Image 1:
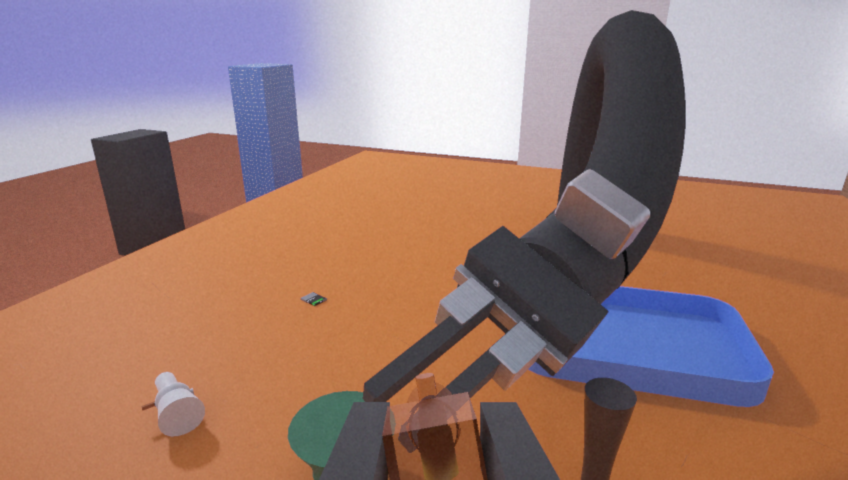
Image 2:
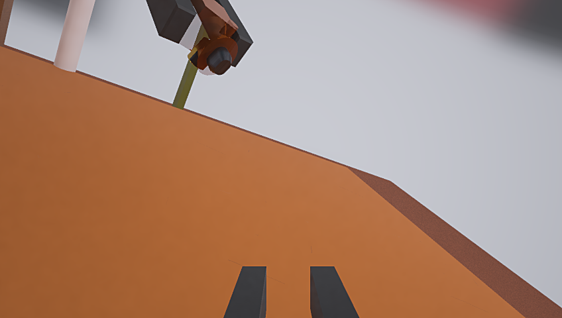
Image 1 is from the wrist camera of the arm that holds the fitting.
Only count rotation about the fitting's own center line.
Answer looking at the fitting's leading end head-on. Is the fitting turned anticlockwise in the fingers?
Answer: No

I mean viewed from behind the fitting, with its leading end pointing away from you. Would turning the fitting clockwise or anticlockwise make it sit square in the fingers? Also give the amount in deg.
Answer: 10 degrees clockwise
